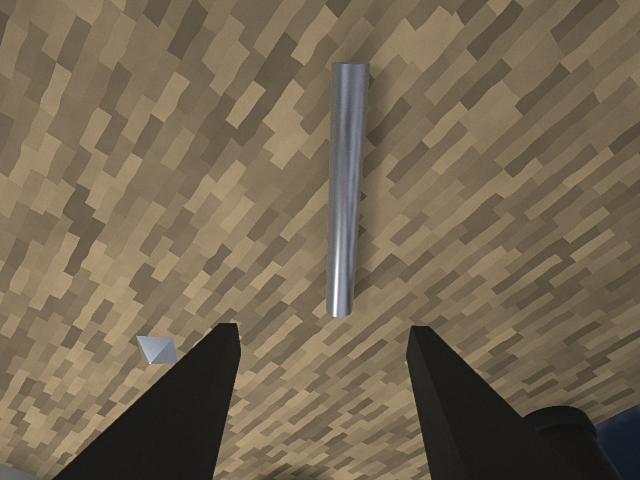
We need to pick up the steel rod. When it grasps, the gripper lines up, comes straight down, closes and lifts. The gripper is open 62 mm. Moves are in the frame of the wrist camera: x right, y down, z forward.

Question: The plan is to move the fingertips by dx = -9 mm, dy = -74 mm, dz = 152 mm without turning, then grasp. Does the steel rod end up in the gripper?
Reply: No.

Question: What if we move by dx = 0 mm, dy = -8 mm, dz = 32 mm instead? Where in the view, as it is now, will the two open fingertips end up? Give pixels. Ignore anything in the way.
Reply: [255, 300] and [390, 302]

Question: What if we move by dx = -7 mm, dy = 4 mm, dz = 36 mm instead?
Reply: [242, 325] and [374, 327]

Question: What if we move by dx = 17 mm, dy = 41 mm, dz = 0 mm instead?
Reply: [284, 448] and [454, 451]

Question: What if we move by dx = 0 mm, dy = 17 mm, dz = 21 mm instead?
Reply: [250, 364] and [396, 366]

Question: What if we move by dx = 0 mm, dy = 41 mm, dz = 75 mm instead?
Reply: [268, 371] and [375, 373]

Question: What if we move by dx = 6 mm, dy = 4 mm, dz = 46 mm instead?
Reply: [271, 321] and [396, 322]

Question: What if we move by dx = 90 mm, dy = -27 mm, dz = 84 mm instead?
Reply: [419, 255] and [522, 256]
